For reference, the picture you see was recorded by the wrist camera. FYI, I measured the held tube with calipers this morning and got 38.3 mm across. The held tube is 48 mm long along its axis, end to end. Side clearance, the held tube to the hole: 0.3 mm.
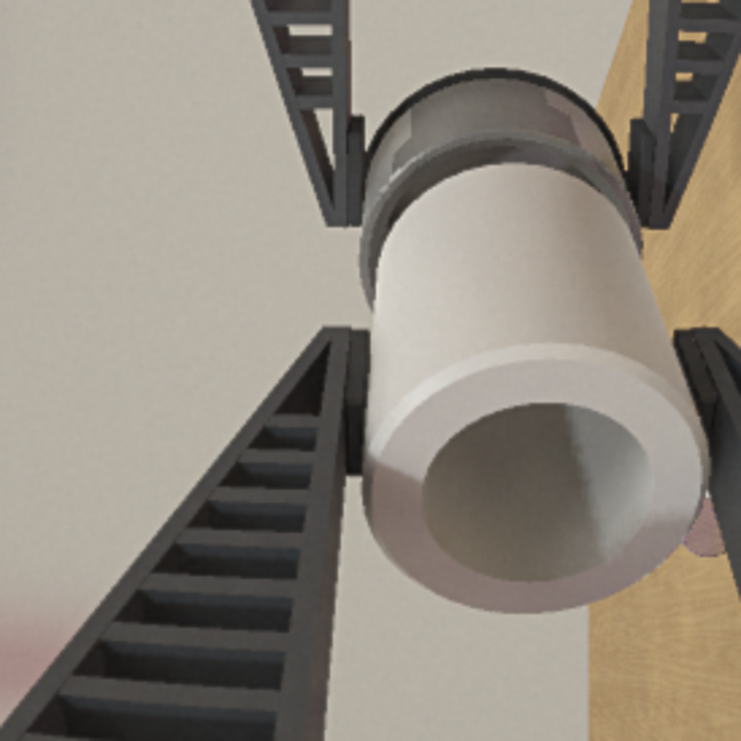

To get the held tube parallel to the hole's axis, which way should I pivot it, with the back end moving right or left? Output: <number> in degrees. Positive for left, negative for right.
0

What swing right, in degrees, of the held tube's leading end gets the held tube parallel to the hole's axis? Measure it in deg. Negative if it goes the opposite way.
0
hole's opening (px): (502, 263)
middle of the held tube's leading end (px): (509, 286)
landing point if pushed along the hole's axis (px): (501, 233)
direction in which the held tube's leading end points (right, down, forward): [0.01, -0.38, 0.92]

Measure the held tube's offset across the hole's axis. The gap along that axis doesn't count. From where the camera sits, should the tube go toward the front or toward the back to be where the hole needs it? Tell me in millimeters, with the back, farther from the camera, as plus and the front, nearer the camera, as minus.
+5 mm

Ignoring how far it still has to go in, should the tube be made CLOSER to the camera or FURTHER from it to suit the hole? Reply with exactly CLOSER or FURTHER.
FURTHER
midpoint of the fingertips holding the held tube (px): (521, 365)
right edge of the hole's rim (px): (621, 246)
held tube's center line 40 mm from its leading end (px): (532, 453)
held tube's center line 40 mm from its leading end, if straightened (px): (532, 453)
